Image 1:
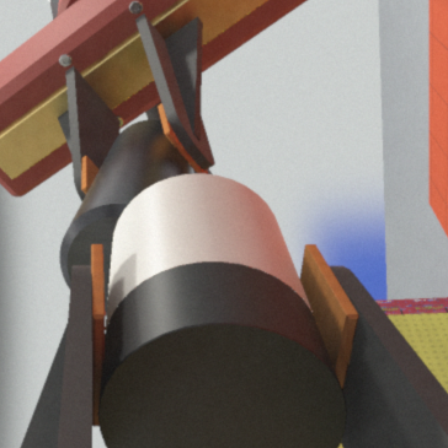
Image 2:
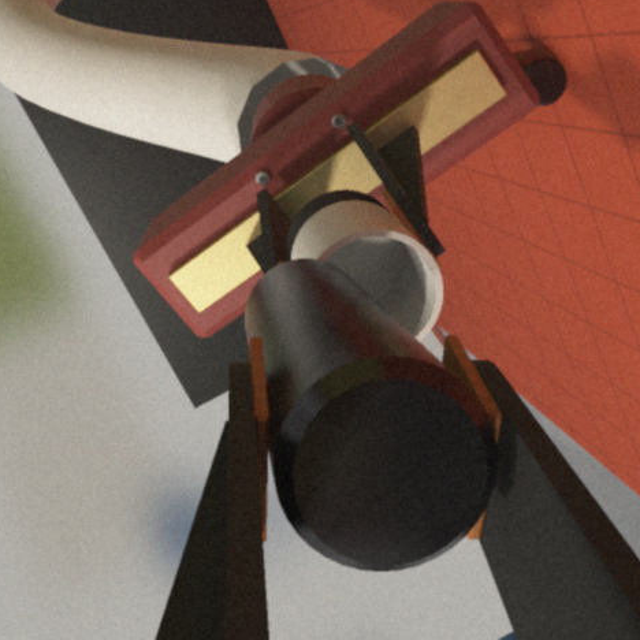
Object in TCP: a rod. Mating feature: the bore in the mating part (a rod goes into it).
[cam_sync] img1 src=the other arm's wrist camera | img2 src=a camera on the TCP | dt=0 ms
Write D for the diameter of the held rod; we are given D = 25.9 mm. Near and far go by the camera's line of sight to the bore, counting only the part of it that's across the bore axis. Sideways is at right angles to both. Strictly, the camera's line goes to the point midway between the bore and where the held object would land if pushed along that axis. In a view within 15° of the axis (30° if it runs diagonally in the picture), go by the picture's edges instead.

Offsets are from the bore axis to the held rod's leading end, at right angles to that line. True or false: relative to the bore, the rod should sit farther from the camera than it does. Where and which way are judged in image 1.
False

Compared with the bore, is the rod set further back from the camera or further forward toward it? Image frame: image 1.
Further back

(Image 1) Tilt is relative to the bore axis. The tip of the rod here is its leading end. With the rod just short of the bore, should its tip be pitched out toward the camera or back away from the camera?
Back away from the camera

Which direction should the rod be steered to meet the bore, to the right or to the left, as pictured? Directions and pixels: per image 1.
It should be steered to the right.

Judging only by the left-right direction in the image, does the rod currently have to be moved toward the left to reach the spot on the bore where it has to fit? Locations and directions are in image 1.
No

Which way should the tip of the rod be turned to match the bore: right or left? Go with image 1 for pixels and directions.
Right
